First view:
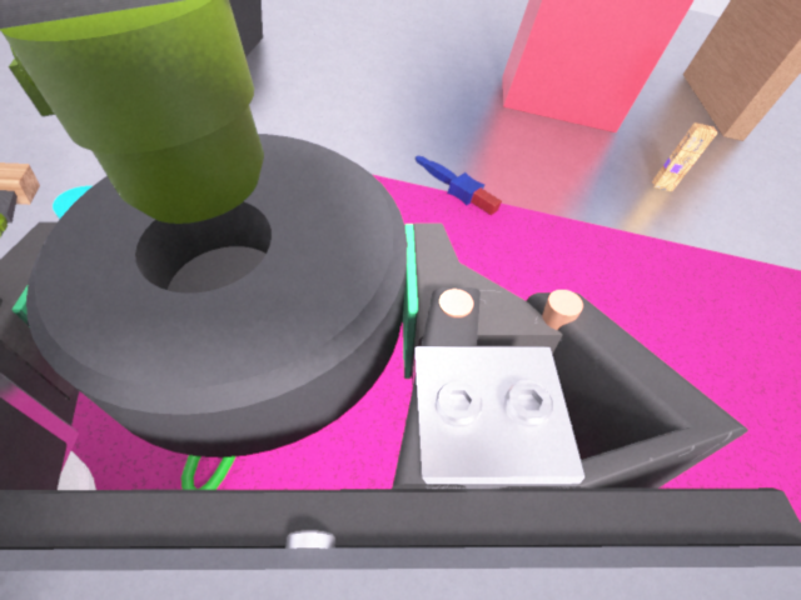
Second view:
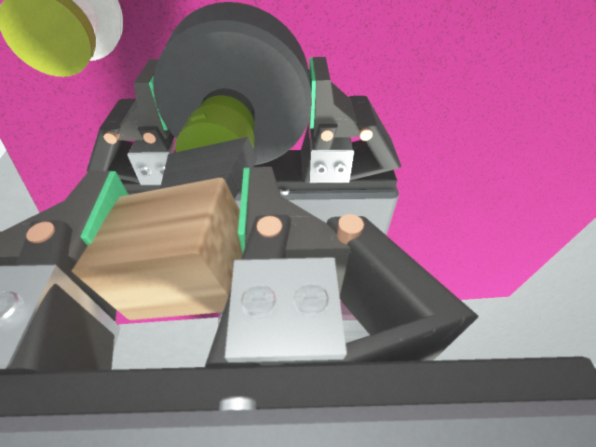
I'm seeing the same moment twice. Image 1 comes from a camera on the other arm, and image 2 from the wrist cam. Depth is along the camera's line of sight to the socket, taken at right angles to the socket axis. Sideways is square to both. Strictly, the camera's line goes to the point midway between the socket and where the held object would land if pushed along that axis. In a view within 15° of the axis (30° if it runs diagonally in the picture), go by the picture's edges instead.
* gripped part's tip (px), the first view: (200, 186)
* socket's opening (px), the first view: (205, 241)
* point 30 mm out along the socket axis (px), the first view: (107, 18)
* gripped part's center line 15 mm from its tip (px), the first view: (150, 73)
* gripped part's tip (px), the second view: (227, 119)
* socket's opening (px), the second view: (228, 114)
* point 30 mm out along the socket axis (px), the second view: (218, 169)
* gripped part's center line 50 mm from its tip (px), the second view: (185, 224)
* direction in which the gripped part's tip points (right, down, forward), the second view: [0.07, -0.71, 0.70]
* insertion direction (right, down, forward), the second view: [-0.02, -0.76, 0.65]
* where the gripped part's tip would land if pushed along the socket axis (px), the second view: (229, 106)
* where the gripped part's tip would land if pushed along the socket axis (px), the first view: (216, 226)

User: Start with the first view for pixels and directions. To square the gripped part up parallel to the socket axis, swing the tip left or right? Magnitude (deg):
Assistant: left, 2 degrees

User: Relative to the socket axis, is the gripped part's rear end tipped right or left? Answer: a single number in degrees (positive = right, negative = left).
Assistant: -2

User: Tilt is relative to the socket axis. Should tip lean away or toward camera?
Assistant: away

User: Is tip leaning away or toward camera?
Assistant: toward

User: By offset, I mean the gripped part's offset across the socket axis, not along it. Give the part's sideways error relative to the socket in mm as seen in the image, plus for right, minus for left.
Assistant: +2 mm

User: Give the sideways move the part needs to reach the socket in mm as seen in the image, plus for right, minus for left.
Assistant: -2 mm

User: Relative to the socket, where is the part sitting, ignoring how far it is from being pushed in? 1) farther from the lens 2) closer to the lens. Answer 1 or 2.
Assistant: 1

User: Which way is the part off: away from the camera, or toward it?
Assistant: away

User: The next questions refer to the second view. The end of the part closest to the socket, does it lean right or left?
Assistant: It leans right.

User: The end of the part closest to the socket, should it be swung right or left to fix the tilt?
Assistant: It should be swung left.
